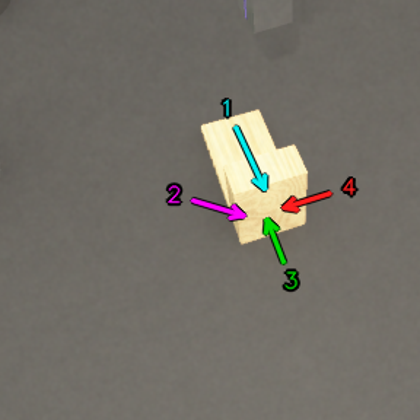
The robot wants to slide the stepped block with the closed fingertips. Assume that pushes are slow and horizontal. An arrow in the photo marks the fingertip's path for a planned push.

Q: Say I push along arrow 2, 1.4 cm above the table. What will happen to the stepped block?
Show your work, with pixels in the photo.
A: The push goes from [193, 200] to [243, 215].
In the photo, it goes mostly right.
The center of mass is at [258, 182]. Projected to the push's height, it's at [259, 188].
The push's line passes below the center of mass.
Pushing right, below the center of mass, turns it counterclockwise.
Answer: It slides, and turns counterclockwise by about 35° (seen from above).
